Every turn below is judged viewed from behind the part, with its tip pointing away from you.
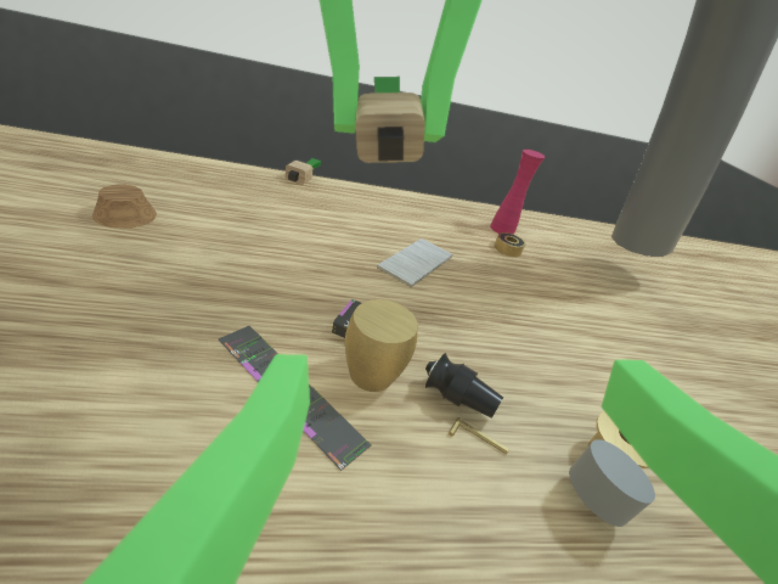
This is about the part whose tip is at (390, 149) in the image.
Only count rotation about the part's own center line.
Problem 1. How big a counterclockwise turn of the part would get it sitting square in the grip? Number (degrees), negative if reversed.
8.4
